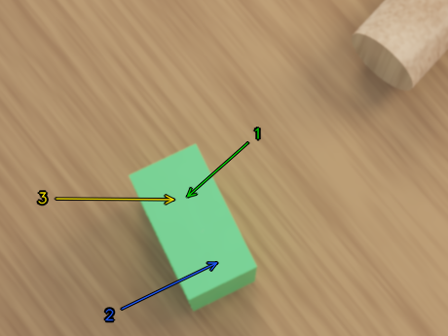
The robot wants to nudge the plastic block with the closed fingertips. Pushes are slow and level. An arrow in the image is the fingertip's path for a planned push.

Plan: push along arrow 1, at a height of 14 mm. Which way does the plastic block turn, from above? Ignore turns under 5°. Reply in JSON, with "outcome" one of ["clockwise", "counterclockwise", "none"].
{"outcome": "counterclockwise"}
